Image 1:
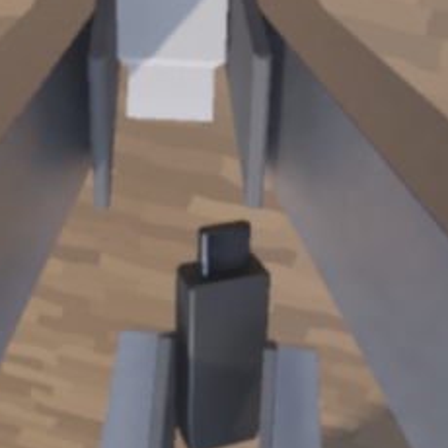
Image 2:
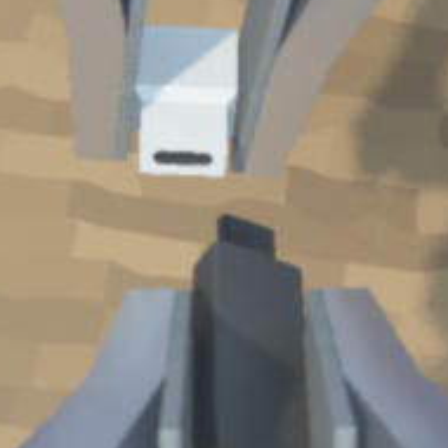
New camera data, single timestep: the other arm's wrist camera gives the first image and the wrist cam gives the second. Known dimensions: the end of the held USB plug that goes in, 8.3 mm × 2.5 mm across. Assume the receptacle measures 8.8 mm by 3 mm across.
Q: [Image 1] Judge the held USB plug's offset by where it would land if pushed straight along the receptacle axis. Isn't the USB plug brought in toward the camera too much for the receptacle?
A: Yes
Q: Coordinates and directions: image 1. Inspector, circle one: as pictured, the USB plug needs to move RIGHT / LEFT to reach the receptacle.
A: Left
